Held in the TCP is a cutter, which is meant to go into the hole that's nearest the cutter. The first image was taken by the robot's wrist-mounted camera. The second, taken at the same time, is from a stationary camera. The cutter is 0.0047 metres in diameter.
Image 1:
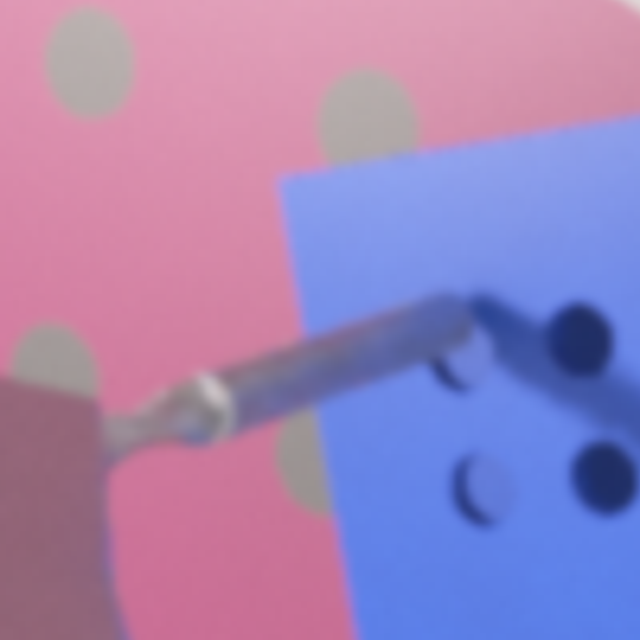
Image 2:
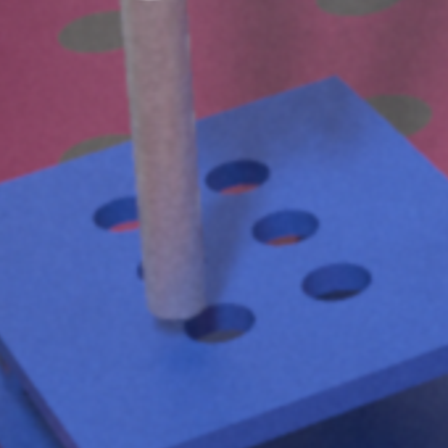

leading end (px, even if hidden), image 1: [451, 319]
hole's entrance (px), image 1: [459, 355]
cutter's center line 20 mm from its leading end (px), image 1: [287, 380]
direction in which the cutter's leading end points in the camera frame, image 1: [0.65, -0.17, 0.74]
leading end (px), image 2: [177, 306]
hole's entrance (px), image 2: [219, 323]
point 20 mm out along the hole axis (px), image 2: [178, 99]
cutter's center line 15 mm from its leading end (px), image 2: [164, 144]
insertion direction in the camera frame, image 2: [0.08, 0.83, 0.56]
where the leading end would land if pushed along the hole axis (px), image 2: [181, 328]
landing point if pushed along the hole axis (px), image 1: [465, 316]
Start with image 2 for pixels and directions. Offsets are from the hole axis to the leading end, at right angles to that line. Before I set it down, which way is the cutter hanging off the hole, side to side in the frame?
Left
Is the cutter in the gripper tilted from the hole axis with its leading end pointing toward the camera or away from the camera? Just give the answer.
away
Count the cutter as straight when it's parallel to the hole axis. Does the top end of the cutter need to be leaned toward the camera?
No
